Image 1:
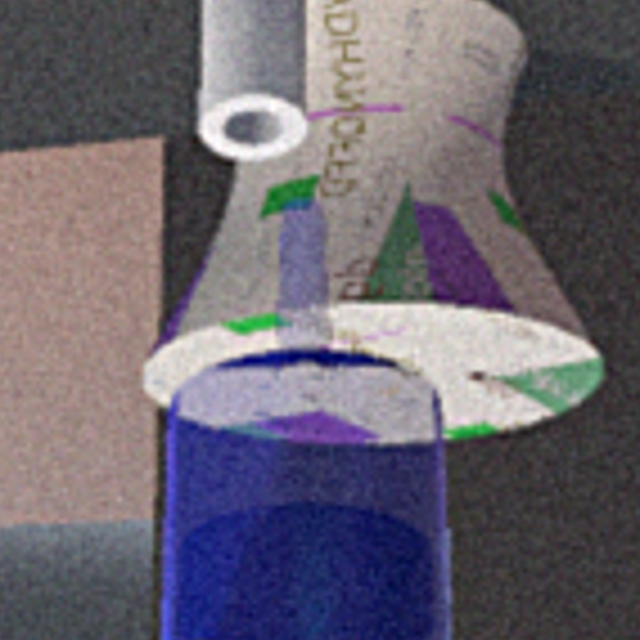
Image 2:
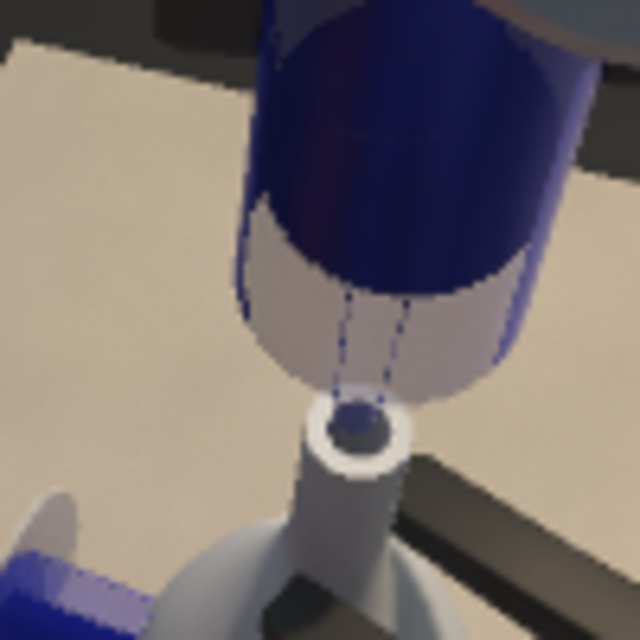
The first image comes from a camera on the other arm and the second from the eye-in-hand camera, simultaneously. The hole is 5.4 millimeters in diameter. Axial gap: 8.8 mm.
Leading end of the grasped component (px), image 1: [303, 210]
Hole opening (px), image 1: [253, 128]
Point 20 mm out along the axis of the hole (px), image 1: [252, 334]
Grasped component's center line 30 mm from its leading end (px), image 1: [305, 546]
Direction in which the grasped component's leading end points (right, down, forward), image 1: [0.04, -0.92, 0.39]
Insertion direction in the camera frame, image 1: [0.04, -0.92, 0.39]
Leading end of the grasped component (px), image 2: [354, 414]
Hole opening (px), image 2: [359, 429]
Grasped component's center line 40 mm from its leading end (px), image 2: [422, 85]
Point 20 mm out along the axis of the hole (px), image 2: [389, 290]
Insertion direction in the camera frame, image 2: [-0.05, 0.35, 0.93]
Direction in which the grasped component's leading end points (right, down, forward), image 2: [-0.05, 0.35, 0.93]
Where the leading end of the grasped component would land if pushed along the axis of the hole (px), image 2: [342, 471]
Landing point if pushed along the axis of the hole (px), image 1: [302, 122]
